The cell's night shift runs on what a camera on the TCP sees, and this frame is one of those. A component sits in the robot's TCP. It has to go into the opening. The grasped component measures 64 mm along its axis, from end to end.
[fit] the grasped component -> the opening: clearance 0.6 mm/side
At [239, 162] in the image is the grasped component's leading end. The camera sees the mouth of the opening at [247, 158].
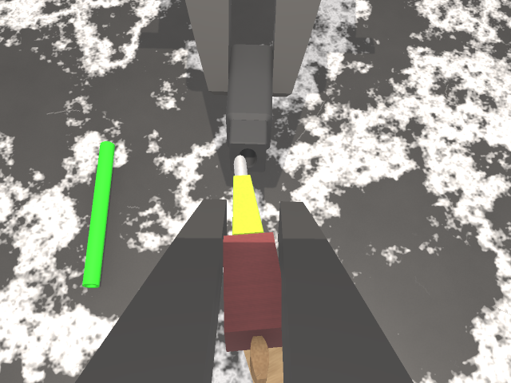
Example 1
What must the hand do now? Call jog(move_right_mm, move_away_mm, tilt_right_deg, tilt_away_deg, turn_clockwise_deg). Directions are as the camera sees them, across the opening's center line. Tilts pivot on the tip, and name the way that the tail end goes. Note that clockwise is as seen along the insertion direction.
jog(2.3, 0.0, -7, 2, 0)
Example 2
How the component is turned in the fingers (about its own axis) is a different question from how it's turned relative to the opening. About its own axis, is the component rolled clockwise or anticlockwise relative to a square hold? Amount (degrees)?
0°
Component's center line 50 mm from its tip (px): [255, 324]
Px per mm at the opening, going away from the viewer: 1.9
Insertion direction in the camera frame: [0.02, -0.85, 0.52]
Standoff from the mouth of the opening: 1.8 mm
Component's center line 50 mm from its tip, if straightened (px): [231, 326]
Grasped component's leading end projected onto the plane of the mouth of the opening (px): [240, 158]
